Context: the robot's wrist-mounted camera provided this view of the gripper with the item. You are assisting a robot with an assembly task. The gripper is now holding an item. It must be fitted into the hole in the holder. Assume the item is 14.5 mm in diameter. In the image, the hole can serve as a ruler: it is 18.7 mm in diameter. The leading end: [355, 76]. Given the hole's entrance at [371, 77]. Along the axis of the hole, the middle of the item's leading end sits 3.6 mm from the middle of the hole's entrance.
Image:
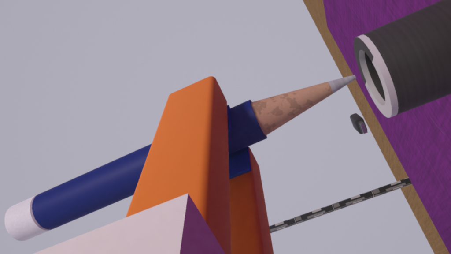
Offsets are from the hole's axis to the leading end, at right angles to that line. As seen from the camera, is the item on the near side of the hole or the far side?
far
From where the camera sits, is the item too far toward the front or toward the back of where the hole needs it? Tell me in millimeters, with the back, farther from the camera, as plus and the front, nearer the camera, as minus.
+5 mm
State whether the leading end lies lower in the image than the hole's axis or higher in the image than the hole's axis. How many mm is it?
Higher, 2 mm
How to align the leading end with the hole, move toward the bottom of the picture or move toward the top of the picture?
Down
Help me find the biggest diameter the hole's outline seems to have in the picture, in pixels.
60 px
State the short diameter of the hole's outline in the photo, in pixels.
13 px
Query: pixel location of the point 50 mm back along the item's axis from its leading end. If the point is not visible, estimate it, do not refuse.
[217, 136]
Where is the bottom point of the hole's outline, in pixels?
[383, 105]
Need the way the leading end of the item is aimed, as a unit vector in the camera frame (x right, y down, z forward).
[0.90, -0.40, -0.18]
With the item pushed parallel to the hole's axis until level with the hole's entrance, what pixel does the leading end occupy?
[365, 72]
